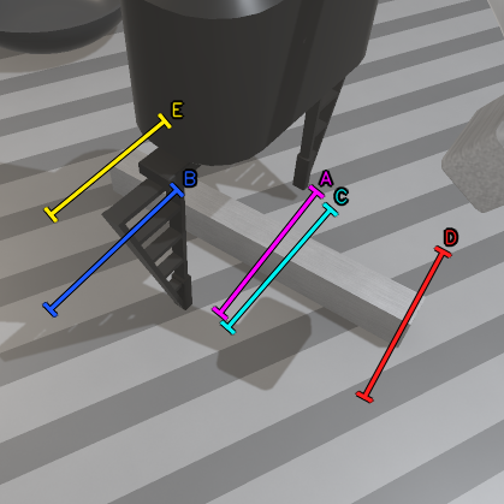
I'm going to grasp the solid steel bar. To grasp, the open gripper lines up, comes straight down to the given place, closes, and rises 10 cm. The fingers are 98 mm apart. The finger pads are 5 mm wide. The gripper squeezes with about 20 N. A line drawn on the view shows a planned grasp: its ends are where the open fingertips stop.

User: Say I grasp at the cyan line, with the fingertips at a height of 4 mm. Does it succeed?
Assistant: Yes
